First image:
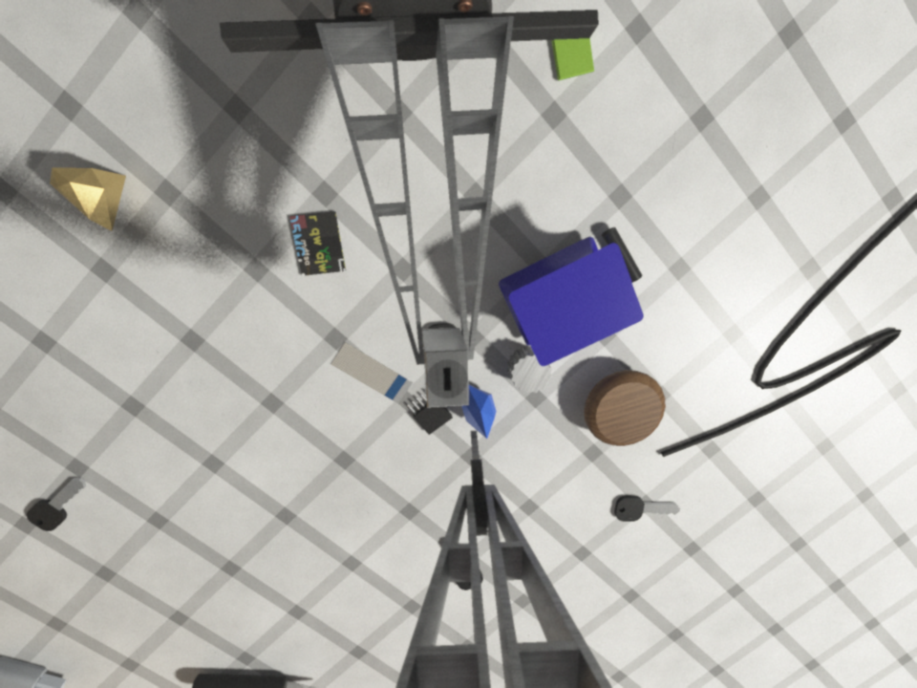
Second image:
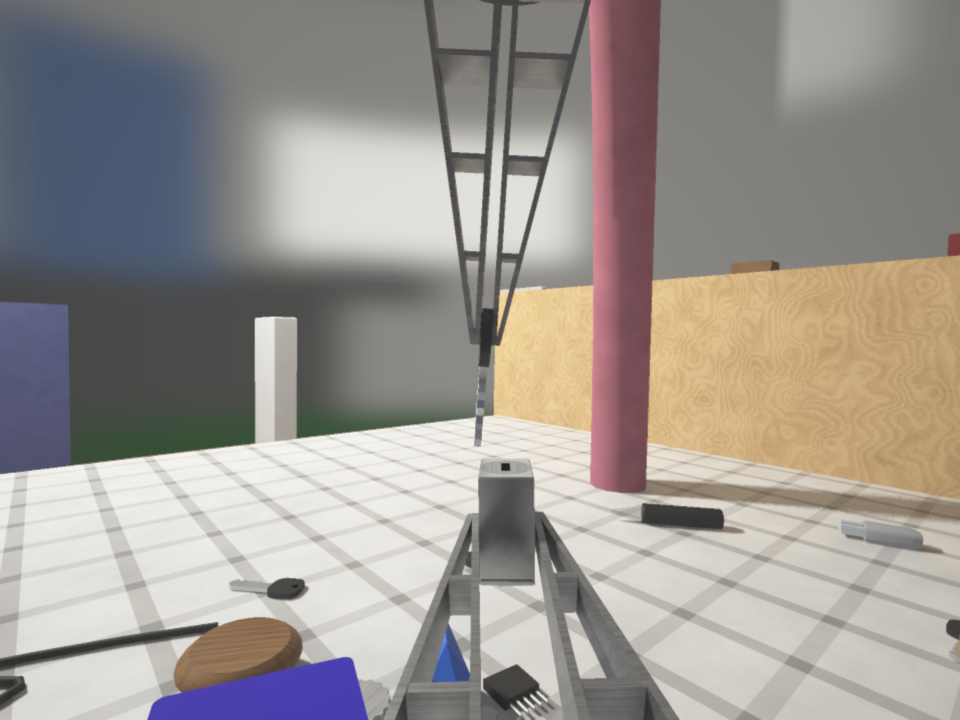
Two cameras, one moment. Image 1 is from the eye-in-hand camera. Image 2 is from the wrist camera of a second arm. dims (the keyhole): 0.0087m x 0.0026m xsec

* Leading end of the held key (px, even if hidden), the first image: (474, 437)
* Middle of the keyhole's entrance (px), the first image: (447, 379)
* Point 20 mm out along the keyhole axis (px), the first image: (452, 403)
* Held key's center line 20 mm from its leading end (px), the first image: (476, 467)
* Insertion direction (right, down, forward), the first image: [-0.10, -0.30, 0.95]
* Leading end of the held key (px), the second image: (477, 445)
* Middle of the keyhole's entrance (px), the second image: (505, 467)
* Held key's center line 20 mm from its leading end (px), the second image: (481, 385)
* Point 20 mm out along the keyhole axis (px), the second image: (505, 396)
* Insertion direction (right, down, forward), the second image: [0.01, 1.00, 0.05]
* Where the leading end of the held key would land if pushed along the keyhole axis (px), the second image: (477, 449)
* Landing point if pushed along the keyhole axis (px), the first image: (473, 435)

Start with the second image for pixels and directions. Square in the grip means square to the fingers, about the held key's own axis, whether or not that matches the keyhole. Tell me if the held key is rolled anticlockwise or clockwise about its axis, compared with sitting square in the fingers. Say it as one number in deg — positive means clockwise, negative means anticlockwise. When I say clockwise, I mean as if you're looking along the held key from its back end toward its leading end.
-3

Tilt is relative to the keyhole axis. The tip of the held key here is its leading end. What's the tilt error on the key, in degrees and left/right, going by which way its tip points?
5° left

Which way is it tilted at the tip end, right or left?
left

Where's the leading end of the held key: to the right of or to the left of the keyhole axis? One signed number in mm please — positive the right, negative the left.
-8.5

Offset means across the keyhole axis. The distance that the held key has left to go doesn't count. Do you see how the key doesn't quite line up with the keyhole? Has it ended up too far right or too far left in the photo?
It's ended up too far left.

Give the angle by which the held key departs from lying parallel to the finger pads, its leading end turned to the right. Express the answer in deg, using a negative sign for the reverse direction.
-1

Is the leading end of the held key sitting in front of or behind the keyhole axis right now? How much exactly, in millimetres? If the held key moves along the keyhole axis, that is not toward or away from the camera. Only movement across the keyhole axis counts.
22.6 mm behind

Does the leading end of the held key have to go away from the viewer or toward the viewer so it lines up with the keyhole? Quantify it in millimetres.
22.6 mm toward

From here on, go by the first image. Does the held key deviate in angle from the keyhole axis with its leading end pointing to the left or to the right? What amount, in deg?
5 degrees right

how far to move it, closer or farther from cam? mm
closer, 23.7 mm
